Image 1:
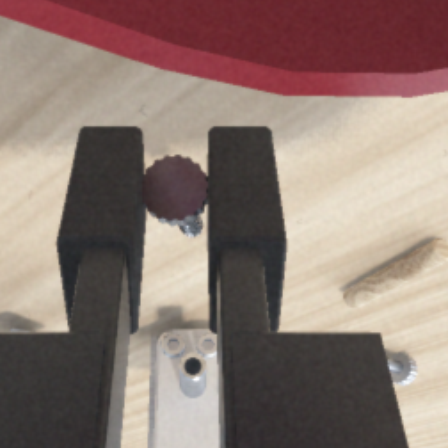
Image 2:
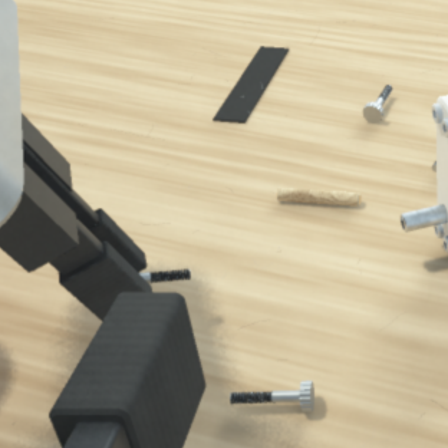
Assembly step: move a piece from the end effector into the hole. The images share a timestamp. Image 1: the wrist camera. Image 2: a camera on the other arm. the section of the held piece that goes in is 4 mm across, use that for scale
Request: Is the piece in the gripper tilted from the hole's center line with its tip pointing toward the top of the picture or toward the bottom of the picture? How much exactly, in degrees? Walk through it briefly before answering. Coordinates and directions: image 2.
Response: Tip at x=189, y=274
10 mm back along its center line: x=159, y=276
If it were straight, that would be at x=159, y=281
The difference has a component of 4.2 px toward the top of the picture
At about 3.0 px/mm, that's 4.2 / 3.0 = 1.4 mm
Its tail end leans asin(1.4 / 10) = 8° that way, so its tip points toward the bottom of the picture
Answer: 8° down

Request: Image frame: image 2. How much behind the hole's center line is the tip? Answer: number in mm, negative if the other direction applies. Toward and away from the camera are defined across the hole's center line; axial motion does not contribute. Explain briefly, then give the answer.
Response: Image 2: tip at x=189, y=274, hole at x=402, y=223
Image 1: tip at x=191, y=226, hole at x=192, y=366
Let g be the gap along the axis, d the offset away from image 2's camera, and s the offset downward in image 2
s ≈ 0.2 mm
In image 2 it looks 74.6 mm out along the axis: 0.97 g + 0.23 d = 74.6
In image 1 it looks -0.1 mm across the axis (right is positive): 0.78 d - 0.63 s = -0.1
Solving: g = 76.9 mm, d = 0.0 mm
Answer: 0.0

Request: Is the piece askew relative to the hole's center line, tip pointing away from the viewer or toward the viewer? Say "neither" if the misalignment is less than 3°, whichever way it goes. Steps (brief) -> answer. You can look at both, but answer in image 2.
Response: If it were straight, the piece would be seen about 91° from end-on
It's seen about 77° from end-on
Its tail end leans 91 - 77 = 14° toward the viewer, so its tip points away from the viewer
Answer: away

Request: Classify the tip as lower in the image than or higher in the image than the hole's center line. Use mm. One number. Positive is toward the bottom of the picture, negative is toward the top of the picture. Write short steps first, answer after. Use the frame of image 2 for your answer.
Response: Tip at x=189, y=274, hole at x=402, y=223
Gap along the axis ≈ 76.7 mm
Pushed straight in, it lands at x=402, y=224
Its miss has a component of 0.6 px toward the bottom of the picture
Scale that way ≈ 2.75 px/mm
Offset = 0.6 / 2.75 = 0.2 mm
Answer: +0.2

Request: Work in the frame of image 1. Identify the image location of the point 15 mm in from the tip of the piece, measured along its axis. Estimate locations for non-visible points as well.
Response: x=182, y=205

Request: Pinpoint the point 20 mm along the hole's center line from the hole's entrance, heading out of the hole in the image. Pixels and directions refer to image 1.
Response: x=192, y=339

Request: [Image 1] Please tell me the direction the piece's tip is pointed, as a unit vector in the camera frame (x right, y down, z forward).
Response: [0.10, 0.30, 0.95]

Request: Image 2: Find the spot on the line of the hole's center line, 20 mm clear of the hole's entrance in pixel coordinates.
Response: x=349, y=235

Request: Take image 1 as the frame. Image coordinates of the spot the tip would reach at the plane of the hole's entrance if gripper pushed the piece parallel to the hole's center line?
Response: x=192, y=365
